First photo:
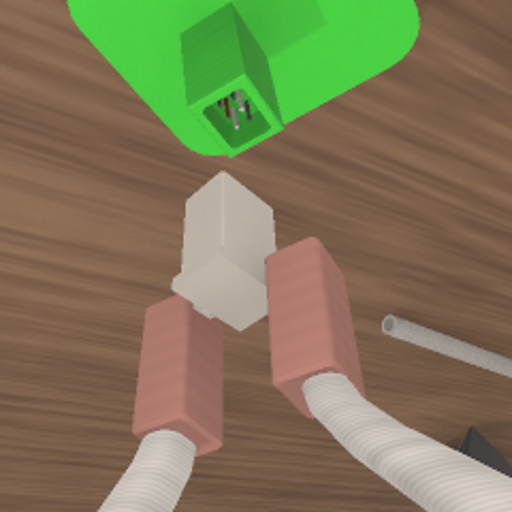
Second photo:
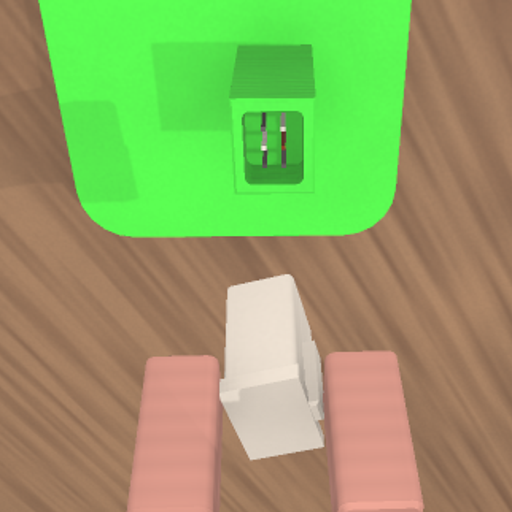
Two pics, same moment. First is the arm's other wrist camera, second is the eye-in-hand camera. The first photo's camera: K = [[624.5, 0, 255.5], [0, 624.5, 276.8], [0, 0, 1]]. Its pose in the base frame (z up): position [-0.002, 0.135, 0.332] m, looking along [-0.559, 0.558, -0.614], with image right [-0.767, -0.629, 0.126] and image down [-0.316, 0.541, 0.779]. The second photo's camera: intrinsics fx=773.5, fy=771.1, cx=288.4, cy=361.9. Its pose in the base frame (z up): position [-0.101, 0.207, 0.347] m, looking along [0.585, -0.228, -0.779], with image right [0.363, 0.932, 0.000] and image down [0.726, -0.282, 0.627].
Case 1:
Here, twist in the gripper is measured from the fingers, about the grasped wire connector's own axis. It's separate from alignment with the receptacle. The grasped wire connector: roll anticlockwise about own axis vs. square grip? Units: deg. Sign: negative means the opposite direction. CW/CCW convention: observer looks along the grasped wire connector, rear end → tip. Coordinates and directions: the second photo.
14.2
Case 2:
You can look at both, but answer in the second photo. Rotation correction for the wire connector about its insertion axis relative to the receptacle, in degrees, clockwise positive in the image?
+13.9
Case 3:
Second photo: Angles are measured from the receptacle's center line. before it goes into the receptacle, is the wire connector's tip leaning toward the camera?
yes
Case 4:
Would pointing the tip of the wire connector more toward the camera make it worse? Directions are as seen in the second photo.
Yes
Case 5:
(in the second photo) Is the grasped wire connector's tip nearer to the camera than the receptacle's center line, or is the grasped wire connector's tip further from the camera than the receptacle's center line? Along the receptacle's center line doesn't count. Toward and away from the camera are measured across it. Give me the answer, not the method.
further
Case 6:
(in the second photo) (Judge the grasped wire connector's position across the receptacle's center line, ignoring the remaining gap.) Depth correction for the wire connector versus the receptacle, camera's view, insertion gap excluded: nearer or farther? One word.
nearer
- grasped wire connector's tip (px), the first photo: (229,205)
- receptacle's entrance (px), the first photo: (237,119)
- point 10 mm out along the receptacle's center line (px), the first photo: (243,154)
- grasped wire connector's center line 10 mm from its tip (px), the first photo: (230,251)
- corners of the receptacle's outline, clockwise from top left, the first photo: (200,110), (242,86), (272,128), (233,150)
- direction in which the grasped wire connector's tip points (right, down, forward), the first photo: [-0.03, -0.72, 0.69]
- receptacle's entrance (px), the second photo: (273,149)
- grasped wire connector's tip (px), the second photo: (270,310)
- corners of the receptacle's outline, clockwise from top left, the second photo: (241,111), (303,110), (303,184), (245,184)
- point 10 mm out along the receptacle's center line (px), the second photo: (272,177)
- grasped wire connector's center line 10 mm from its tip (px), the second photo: (271,366)
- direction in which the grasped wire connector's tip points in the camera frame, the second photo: [-0.03, -0.72, 0.69]
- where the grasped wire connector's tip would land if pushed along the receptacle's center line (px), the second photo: (273,201)
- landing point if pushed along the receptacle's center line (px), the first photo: (213,87)
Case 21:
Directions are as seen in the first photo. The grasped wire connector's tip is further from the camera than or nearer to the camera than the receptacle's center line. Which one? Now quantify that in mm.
8.0 mm nearer
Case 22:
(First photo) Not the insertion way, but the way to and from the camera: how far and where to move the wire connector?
8.0 mm farther from the camera
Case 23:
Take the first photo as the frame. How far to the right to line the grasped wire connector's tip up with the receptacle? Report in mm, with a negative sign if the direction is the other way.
3.5
